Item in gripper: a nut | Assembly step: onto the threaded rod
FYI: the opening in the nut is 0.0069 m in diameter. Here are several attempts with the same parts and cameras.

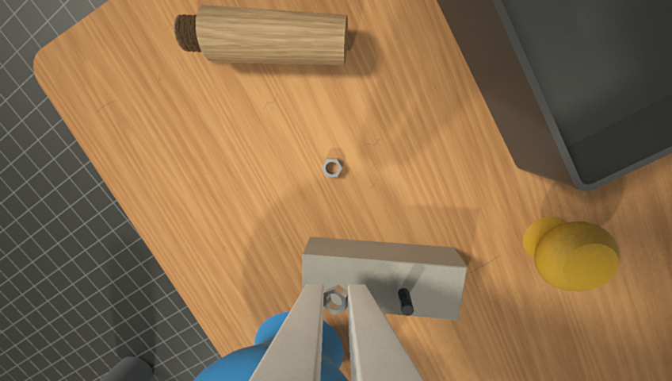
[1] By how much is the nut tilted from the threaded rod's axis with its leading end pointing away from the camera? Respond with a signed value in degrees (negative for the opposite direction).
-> 12

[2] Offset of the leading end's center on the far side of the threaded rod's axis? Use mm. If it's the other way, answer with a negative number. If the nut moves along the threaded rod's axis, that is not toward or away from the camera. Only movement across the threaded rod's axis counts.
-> -16

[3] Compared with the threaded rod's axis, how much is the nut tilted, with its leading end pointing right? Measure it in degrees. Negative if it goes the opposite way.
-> 14

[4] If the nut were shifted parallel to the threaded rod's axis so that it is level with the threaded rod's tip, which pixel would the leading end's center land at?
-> x=340, y=282

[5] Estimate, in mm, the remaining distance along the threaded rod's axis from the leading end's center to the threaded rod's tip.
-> 11 mm

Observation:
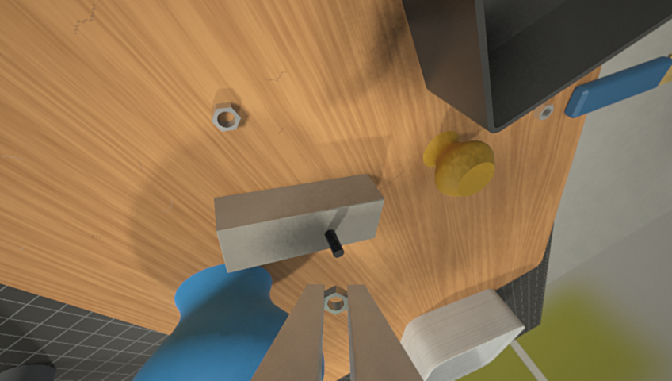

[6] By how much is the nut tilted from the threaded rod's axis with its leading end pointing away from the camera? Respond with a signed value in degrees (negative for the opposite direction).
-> 28

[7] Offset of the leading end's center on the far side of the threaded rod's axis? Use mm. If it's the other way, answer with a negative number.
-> -3

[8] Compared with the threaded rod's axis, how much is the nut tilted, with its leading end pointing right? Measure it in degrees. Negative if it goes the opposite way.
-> 12

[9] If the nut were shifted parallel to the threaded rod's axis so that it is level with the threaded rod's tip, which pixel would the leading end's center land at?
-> x=320, y=257

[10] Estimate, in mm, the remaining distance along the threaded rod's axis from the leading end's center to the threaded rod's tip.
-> 21 mm

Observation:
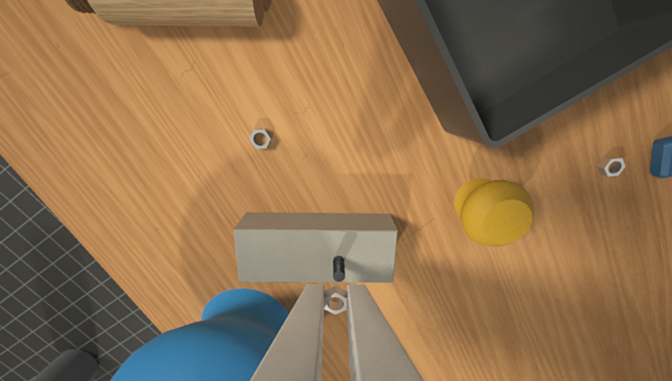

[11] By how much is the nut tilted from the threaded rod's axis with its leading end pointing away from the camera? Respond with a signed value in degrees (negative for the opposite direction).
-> -1

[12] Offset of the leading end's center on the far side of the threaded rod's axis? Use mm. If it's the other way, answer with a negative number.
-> 0

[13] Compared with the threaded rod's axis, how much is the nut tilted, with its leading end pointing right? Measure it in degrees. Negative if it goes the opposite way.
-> 2

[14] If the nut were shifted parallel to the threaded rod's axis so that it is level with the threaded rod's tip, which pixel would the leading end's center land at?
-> x=335, y=277

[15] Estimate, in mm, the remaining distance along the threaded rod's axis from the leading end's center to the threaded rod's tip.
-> 13 mm

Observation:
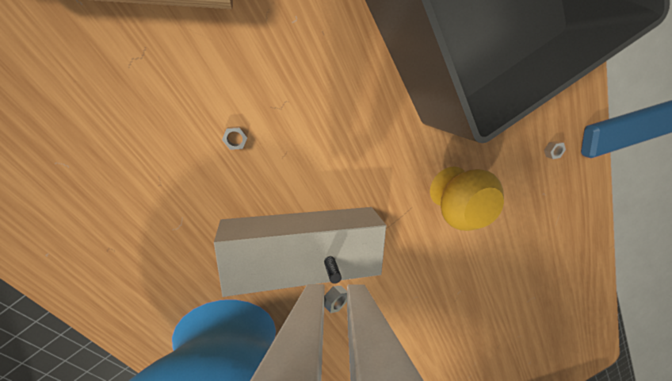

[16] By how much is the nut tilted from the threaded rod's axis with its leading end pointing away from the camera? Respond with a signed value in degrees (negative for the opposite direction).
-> -17

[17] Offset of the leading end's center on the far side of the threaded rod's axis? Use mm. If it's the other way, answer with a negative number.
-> -1

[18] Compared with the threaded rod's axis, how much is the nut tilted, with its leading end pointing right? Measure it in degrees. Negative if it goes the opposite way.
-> -25

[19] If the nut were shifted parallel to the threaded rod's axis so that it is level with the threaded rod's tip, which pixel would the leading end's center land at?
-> x=327, y=280

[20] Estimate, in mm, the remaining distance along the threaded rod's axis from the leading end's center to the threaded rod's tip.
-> 10 mm
